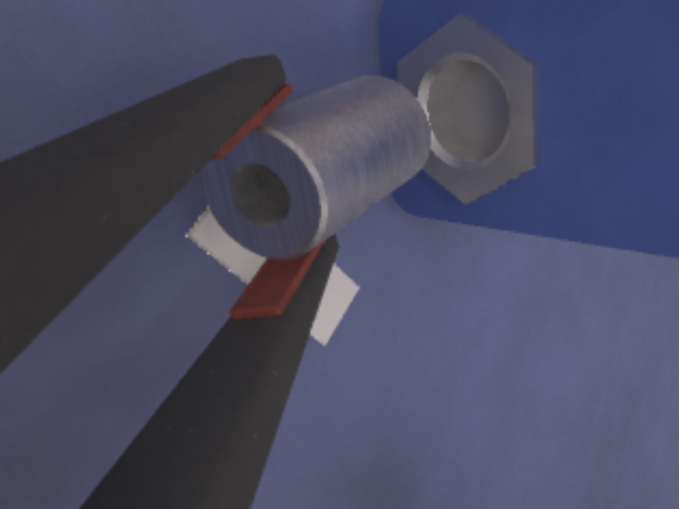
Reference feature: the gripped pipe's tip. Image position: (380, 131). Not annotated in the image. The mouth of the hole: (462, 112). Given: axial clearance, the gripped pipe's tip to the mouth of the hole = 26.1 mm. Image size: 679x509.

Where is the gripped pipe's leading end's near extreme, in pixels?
(428, 120)

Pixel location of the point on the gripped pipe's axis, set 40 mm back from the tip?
(279, 184)

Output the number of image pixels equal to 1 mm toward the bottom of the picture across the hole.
3.7

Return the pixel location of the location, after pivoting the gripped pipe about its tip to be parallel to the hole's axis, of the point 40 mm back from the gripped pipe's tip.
(238, 155)

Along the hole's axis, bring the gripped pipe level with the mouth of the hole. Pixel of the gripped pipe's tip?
(445, 119)

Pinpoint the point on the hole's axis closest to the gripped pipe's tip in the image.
(397, 122)

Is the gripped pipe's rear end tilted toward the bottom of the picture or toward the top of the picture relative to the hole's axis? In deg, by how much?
Down, 10°

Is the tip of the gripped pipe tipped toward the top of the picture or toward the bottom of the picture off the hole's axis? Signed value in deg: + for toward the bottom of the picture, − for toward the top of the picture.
-10

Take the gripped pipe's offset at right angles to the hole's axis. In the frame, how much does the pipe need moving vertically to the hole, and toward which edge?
1 mm, toward the top edge

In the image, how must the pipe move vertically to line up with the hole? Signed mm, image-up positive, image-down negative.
+1 mm

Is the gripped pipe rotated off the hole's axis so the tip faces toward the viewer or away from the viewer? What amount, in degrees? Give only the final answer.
Away, 12°

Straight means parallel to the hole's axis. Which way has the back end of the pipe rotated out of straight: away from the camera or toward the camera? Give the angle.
Toward the camera, 12°

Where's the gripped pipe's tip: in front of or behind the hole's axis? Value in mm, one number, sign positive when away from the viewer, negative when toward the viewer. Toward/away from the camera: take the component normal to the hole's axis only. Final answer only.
6
